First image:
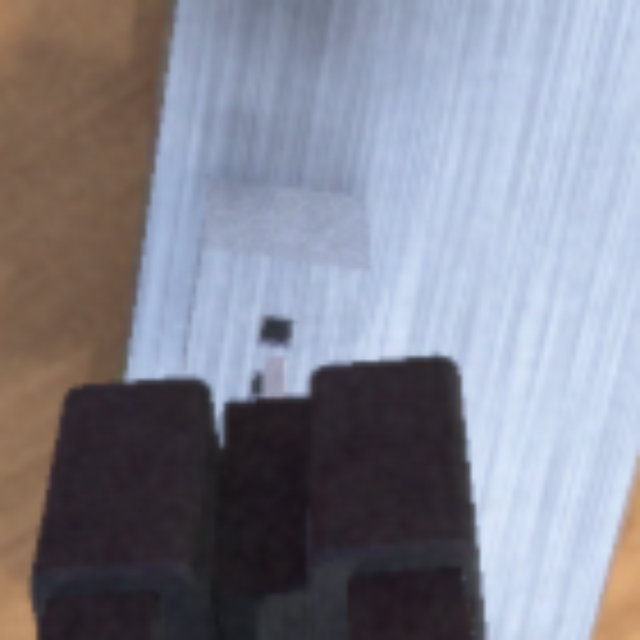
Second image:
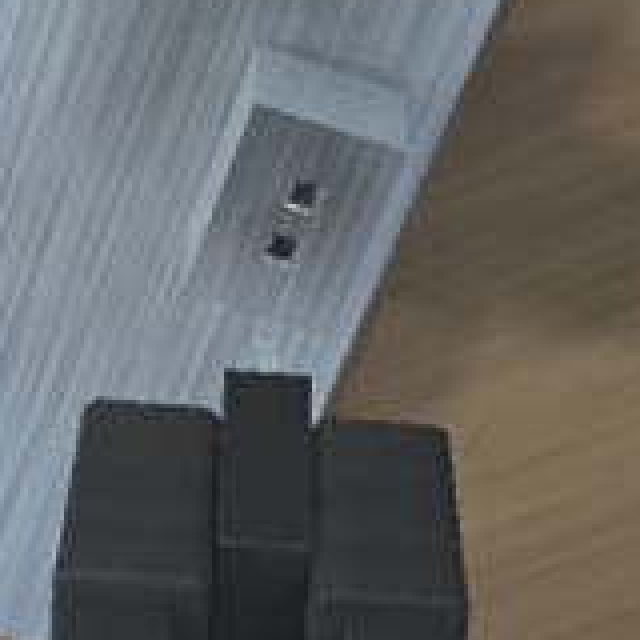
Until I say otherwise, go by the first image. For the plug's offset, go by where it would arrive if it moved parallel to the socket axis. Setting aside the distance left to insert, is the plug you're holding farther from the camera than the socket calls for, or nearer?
Nearer
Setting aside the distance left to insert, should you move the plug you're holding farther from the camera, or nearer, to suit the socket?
Farther
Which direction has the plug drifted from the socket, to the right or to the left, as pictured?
It has drifted to the right.
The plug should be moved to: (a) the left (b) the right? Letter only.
a
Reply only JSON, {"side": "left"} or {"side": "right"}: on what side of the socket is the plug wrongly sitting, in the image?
{"side": "right"}
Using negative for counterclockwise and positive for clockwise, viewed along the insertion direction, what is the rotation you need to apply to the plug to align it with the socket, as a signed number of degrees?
+15°
